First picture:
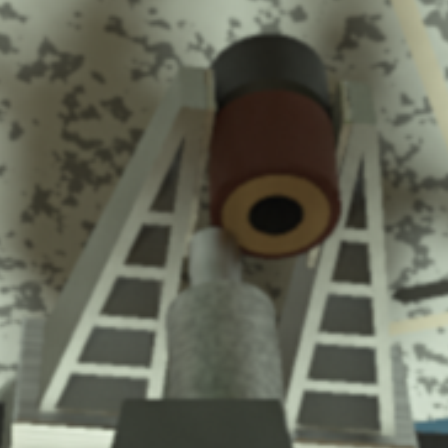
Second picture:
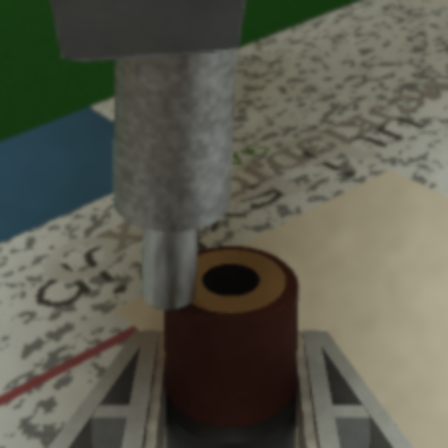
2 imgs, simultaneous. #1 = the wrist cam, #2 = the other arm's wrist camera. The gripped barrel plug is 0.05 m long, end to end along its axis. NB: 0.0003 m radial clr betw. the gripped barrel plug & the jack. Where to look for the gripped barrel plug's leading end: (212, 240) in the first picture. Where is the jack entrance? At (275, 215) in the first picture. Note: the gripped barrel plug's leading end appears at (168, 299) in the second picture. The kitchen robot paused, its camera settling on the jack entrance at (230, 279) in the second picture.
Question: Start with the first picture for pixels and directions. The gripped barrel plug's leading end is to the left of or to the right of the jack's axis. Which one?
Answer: Left
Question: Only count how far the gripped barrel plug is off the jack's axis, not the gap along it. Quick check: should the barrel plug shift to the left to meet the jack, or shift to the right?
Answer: It should shift to the right.
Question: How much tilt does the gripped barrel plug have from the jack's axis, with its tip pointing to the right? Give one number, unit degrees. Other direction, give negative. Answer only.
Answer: -2
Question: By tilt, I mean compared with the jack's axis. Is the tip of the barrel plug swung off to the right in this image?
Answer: No.
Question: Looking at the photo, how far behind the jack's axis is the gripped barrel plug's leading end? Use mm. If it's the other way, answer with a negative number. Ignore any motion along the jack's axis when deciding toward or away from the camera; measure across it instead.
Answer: 3
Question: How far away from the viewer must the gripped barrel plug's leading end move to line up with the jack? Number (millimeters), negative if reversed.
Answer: -3
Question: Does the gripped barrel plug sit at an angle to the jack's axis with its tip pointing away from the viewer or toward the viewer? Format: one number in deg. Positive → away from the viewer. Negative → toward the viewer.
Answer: -1
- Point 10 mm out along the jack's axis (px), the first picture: (280, 283)
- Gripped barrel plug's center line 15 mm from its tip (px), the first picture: (222, 347)
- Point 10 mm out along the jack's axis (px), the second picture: (230, 192)
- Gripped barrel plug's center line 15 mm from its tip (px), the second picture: (173, 163)
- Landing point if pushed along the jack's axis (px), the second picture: (168, 303)
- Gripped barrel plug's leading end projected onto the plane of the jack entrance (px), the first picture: (212, 237)
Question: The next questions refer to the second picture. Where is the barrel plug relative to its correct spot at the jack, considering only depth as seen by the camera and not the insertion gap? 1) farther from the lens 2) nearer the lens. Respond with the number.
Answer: 2
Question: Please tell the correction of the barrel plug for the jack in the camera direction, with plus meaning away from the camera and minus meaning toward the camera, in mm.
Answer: +4 mm
